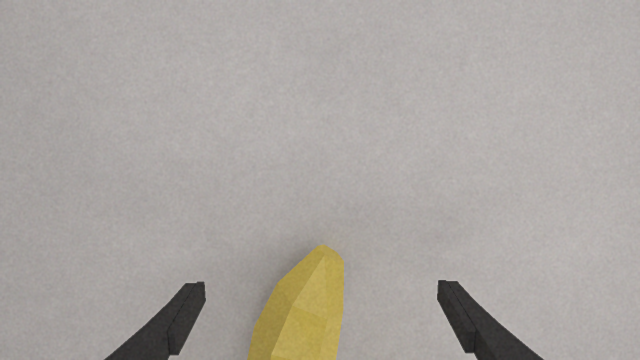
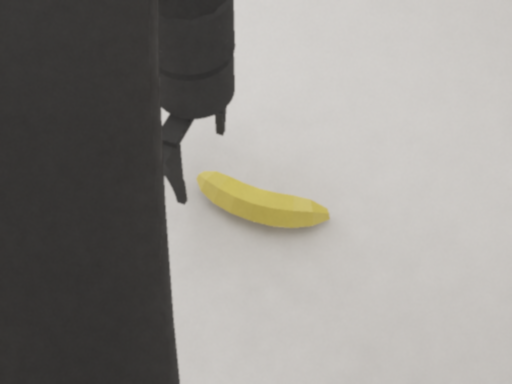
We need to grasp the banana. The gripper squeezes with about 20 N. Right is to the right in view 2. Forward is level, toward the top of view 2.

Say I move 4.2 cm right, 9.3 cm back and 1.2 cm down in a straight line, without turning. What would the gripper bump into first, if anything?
The banana
